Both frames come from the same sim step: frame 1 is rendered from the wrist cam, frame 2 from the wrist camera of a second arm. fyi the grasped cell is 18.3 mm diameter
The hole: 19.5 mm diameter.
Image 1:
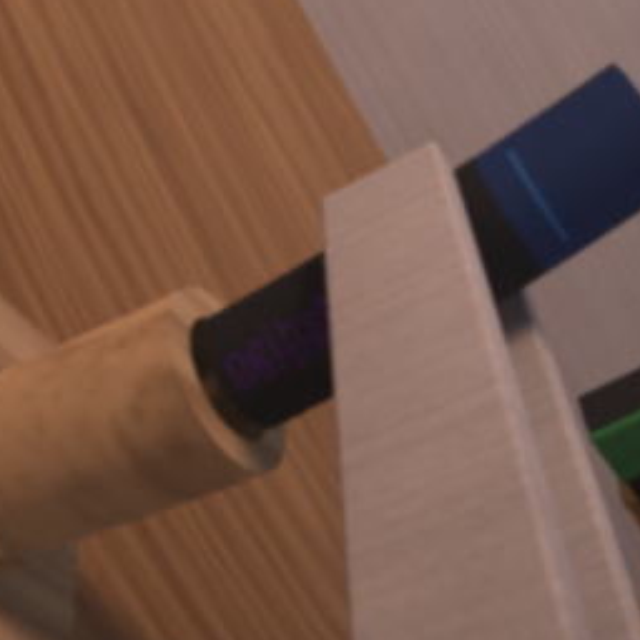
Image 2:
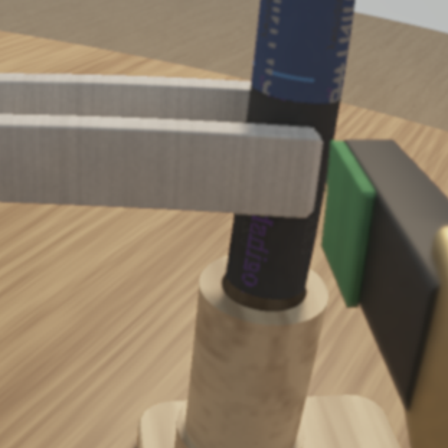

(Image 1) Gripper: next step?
Tilt the grasped cell's tail end 3.6° toward the bottom of the picture, pivoting on its leading end. Then slide it straight in.
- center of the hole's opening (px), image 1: (229, 378)
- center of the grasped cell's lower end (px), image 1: (241, 372)
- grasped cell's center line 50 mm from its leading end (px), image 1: (556, 184)
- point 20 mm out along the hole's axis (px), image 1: (355, 320)
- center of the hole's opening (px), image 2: (264, 286)
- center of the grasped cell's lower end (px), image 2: (265, 278)
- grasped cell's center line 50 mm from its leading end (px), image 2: (300, 55)
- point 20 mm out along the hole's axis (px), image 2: (275, 205)
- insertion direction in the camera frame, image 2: [0.01, 0.84, 0.55]
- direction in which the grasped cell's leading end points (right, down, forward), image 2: [-0.04, 0.86, 0.51]
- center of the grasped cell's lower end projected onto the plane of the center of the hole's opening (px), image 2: (264, 286)
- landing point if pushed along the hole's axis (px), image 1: (229, 377)
